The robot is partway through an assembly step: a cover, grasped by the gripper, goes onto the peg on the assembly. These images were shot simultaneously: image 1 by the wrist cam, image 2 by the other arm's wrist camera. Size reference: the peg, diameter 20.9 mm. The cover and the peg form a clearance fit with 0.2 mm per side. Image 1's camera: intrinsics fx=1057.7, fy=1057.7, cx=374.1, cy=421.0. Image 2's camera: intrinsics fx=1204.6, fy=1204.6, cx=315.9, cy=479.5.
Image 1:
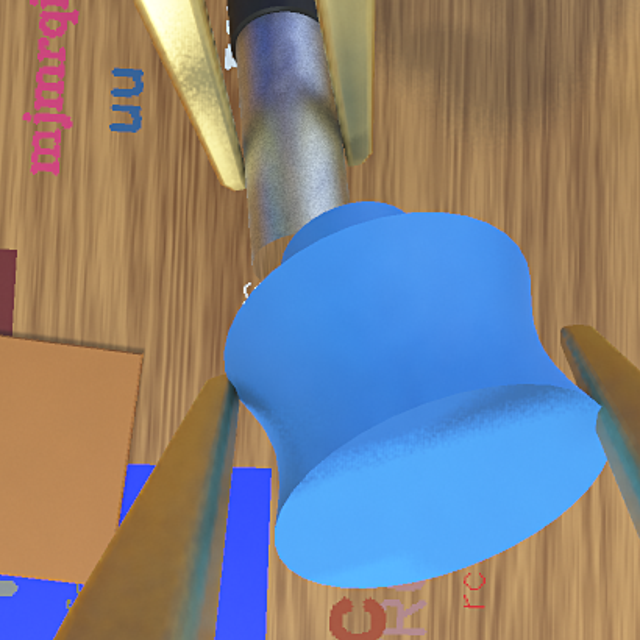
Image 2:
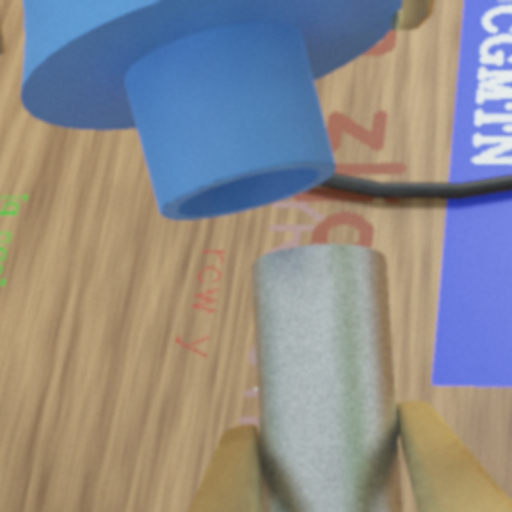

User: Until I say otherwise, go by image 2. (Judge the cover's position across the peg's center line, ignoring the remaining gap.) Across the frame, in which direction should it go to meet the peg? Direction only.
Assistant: right
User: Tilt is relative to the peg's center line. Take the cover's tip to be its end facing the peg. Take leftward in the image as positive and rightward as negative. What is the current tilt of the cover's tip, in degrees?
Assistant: -12°
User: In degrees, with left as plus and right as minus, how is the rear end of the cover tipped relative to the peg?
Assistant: +12°
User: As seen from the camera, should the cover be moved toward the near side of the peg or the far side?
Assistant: far
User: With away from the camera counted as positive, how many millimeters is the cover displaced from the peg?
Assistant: -12.1 mm
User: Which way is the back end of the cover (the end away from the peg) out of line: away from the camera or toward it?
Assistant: Toward it
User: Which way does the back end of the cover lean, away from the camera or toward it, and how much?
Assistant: Toward the camera, 8 degrees.
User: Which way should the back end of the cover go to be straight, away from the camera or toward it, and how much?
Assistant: Away from the camera, 8 degrees.
